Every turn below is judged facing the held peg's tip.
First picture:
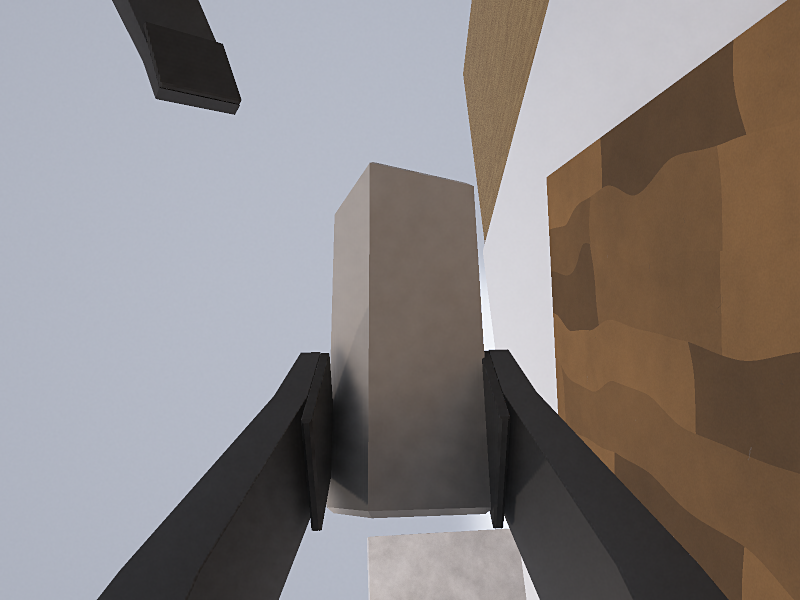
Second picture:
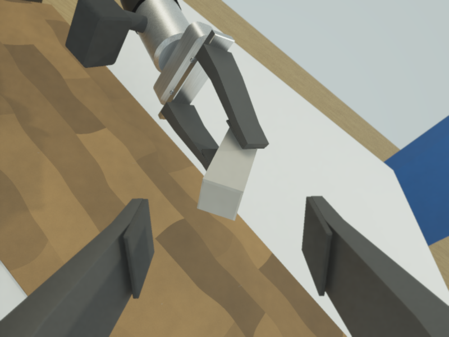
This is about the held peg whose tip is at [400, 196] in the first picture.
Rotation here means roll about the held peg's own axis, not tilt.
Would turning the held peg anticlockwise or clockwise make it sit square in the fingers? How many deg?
Clockwise, 24 degrees

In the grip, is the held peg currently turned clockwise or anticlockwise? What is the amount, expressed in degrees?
Anticlockwise, 24 degrees
